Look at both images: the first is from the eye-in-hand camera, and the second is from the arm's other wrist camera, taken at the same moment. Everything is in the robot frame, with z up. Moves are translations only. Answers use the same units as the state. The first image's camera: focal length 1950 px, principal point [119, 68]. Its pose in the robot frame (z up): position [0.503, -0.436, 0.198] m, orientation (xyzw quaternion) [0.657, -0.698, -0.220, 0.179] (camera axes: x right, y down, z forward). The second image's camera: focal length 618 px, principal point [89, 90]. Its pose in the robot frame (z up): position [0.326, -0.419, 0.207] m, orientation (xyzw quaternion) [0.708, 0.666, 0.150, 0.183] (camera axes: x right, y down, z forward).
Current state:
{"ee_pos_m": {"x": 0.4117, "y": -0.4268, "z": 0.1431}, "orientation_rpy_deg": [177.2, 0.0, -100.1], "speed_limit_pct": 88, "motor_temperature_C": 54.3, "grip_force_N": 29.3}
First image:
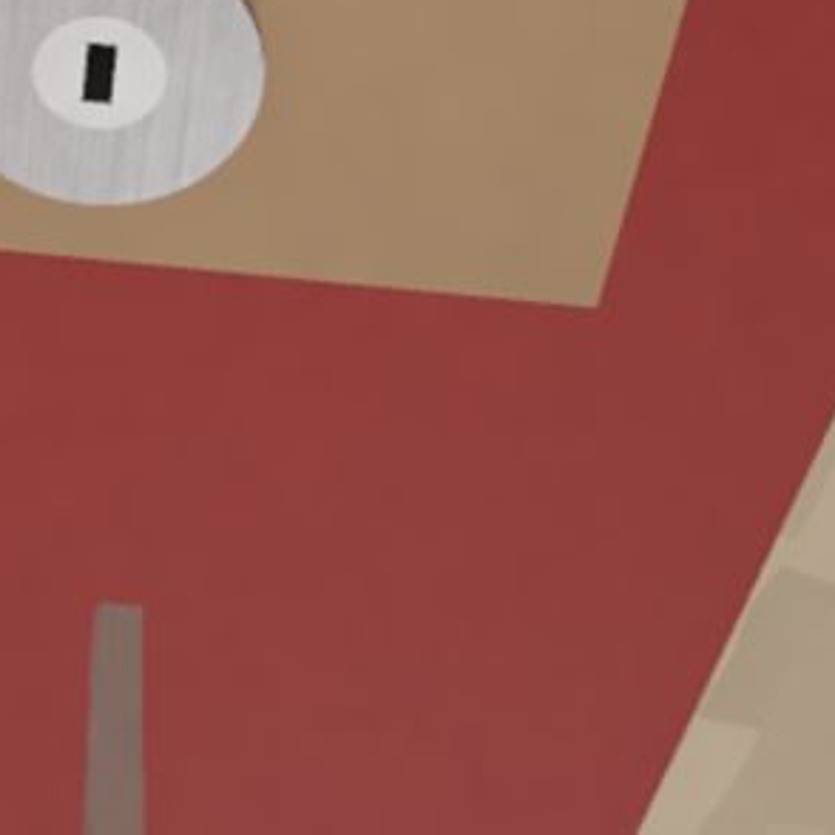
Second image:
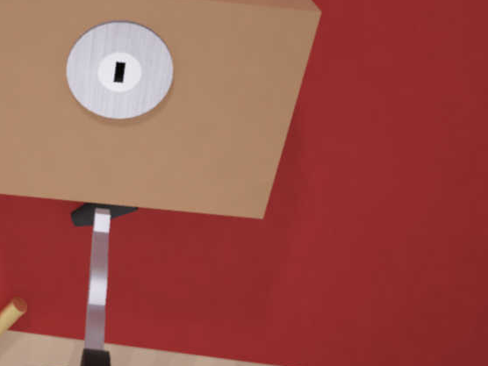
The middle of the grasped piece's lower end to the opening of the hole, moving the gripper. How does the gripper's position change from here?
{"x": 0.0008, "y": 0.0042, "z": -0.0648}
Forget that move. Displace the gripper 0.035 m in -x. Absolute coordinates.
{"x": 0.3767, "y": -0.4268, "z": 0.1431}
